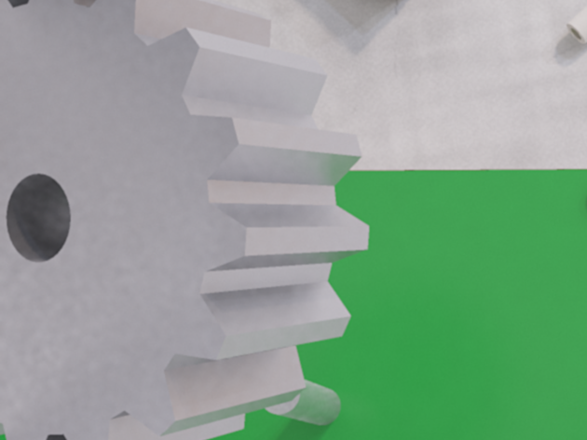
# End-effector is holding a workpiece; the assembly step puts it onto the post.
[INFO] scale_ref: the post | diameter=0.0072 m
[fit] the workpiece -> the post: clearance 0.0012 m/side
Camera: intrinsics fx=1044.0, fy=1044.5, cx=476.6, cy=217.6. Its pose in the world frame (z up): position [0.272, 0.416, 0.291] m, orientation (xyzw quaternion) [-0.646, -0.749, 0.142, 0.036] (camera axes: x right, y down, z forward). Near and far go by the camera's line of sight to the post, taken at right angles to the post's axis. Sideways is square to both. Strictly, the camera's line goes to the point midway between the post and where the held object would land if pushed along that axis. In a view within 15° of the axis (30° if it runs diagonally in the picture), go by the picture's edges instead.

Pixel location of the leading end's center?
(181, 218)
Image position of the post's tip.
(279, 393)
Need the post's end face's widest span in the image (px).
43
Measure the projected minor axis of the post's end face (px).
40
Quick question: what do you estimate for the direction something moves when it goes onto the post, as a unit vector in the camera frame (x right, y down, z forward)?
[0.13, 0.26, 0.96]
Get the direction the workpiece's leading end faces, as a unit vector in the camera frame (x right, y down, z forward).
[0.43, 0.00, 0.90]
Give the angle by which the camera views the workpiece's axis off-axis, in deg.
41
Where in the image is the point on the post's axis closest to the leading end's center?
(145, 350)
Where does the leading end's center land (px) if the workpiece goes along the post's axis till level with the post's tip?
(303, 296)
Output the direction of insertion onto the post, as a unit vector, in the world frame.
[0.00, 0.00, -1.00]
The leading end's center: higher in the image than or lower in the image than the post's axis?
higher
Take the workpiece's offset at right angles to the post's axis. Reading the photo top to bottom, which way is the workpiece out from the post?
Toward the top
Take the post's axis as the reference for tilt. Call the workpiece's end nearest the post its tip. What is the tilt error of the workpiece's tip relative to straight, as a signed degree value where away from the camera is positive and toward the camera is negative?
-11°
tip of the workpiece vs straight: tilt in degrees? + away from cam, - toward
-11°
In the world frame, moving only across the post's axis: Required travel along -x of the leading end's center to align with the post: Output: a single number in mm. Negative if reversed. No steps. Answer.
-17.0
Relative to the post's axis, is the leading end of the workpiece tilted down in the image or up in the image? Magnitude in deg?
20° up
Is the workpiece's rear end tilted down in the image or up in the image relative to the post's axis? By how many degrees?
20° down
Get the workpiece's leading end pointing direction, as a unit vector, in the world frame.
[-0.28, 0.27, -0.92]
